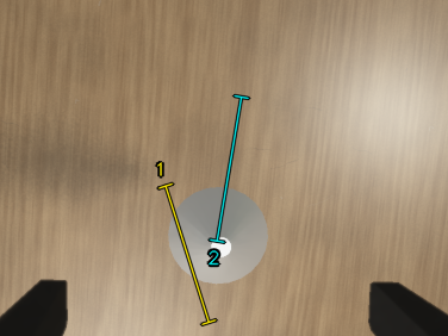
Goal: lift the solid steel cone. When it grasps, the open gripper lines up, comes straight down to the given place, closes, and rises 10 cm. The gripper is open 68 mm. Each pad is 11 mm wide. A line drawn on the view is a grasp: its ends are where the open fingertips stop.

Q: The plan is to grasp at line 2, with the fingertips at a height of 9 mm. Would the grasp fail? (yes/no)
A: yes
